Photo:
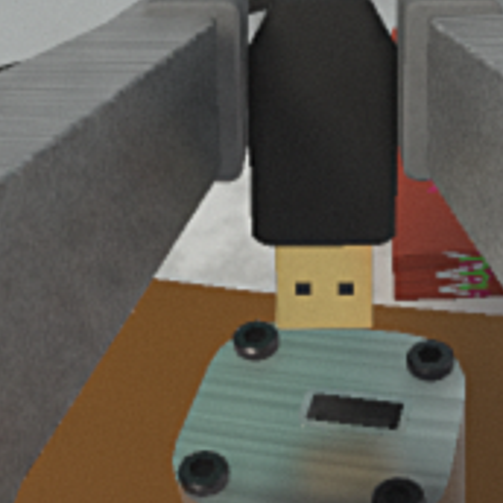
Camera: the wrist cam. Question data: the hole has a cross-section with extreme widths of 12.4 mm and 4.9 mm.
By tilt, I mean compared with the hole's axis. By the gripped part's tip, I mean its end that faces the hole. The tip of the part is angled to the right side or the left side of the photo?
It is angled to the left side.

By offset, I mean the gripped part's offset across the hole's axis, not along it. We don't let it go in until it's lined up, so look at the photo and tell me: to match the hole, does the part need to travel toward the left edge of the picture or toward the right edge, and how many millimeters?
Toward the right edge, 3 mm

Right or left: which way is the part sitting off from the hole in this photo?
left

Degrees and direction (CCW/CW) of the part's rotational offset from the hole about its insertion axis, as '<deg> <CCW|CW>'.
14.2 CCW

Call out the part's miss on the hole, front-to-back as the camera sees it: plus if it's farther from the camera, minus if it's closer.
+4 mm

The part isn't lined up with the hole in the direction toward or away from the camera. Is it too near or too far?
Too far

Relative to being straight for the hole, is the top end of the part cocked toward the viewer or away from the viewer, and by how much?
Away from the viewer, 17.8°

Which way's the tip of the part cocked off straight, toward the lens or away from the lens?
Toward

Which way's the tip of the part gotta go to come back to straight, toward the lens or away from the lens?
Away
